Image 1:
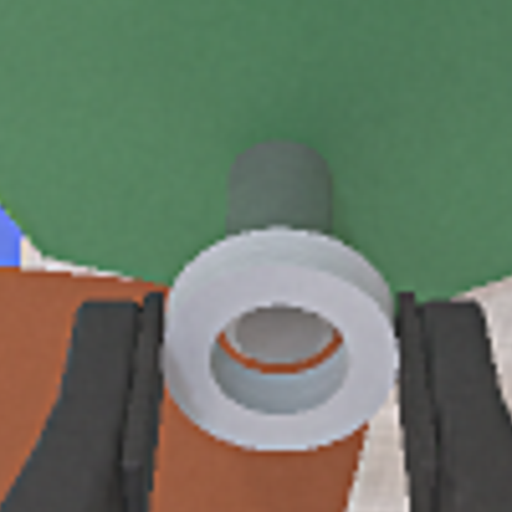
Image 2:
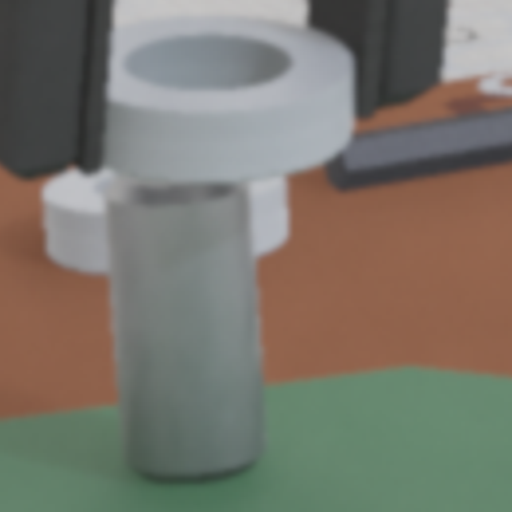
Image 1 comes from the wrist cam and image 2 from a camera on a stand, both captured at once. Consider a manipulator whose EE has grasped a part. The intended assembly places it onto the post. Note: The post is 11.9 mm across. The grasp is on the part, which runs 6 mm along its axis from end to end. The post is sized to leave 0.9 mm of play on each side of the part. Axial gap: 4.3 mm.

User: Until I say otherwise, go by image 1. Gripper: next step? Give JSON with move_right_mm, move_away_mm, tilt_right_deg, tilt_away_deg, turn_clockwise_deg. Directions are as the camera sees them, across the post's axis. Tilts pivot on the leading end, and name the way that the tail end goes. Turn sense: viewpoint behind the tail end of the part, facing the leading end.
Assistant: {"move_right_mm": -0.1, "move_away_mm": 6.3, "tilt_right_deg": 0, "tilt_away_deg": 8, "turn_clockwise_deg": 0}
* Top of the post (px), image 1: [279, 333]
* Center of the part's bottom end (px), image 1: [280, 321]
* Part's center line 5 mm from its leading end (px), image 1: [280, 353]
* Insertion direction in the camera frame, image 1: [0.00, -0.61, 0.79]
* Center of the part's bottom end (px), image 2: [207, 134]
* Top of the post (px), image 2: [175, 171]
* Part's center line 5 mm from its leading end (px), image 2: [208, 76]
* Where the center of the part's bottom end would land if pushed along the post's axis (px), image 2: [211, 185]
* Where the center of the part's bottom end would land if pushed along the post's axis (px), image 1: [280, 290]
